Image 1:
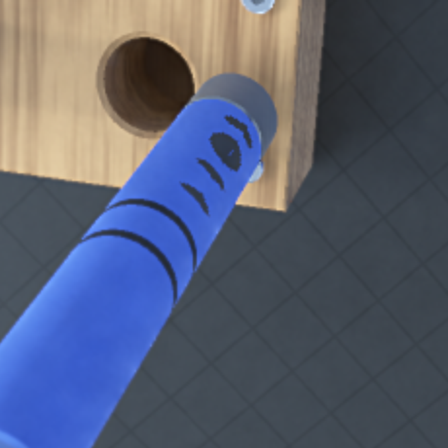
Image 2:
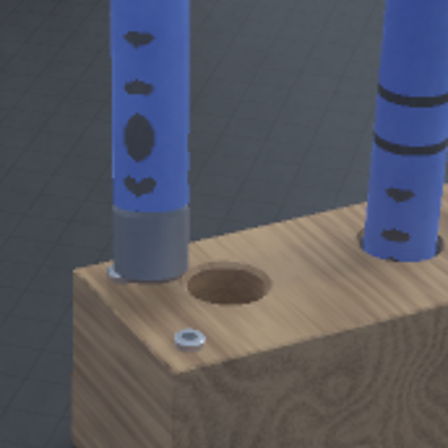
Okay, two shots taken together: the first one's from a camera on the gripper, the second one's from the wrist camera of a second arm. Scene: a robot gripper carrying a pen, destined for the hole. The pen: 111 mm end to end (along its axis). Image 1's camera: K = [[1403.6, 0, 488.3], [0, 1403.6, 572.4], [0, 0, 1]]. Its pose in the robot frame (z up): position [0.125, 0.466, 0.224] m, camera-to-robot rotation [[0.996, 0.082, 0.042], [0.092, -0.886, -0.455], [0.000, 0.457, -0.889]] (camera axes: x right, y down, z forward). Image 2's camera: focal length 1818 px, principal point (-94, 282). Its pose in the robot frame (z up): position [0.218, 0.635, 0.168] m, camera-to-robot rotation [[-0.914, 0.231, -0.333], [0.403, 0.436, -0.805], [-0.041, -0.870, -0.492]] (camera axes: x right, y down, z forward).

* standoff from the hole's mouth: 4 mm
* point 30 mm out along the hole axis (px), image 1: (89, 126)

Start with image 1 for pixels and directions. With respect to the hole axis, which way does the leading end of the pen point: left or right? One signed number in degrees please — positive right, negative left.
5
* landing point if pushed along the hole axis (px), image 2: (150, 296)
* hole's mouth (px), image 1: (148, 86)
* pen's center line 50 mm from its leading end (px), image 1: (124, 278)
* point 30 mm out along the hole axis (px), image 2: (236, 98)
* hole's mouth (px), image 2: (226, 282)
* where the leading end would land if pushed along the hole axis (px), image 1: (241, 108)
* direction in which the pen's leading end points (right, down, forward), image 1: [0.08, -0.59, 0.80]

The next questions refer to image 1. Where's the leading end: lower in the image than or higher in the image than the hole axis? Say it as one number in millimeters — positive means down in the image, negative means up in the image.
3
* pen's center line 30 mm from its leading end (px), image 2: (150, 73)

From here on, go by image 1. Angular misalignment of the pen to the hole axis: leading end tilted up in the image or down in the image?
up

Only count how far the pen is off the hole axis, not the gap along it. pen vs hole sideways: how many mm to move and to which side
12 mm, left

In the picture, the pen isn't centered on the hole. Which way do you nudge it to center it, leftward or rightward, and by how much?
Leftward, 12 mm
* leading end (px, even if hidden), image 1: (237, 113)
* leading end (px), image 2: (150, 274)

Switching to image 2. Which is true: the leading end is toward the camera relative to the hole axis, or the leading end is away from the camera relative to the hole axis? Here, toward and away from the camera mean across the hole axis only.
toward

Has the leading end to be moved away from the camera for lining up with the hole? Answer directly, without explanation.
yes
